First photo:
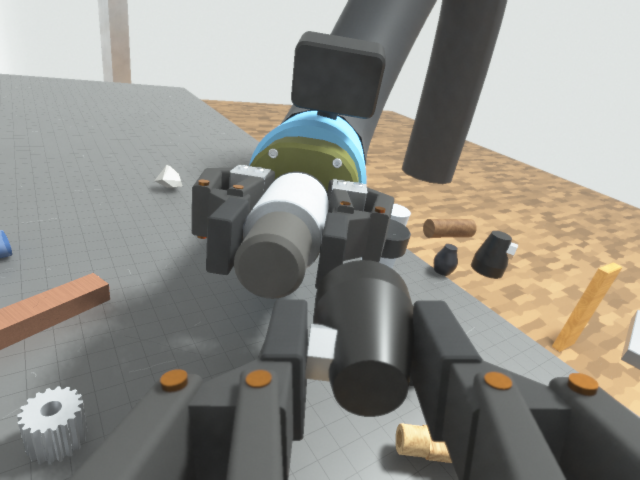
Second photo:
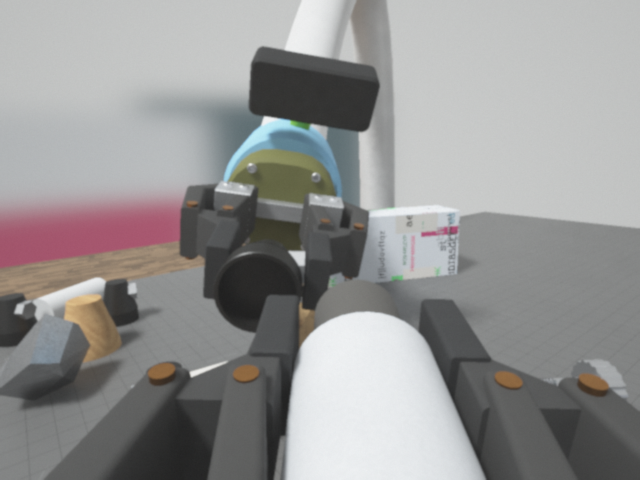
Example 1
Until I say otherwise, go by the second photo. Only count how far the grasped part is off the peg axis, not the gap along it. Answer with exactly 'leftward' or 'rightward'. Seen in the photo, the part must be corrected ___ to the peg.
rightward
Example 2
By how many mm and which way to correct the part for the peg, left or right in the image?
31.0 mm right
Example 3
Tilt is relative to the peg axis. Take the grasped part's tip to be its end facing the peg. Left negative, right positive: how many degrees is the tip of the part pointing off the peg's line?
2°
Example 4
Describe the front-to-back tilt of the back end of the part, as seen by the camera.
Leaning away from the camera
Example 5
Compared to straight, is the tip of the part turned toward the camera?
Yes
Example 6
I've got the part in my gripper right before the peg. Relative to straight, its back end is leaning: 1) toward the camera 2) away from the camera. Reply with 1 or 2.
2
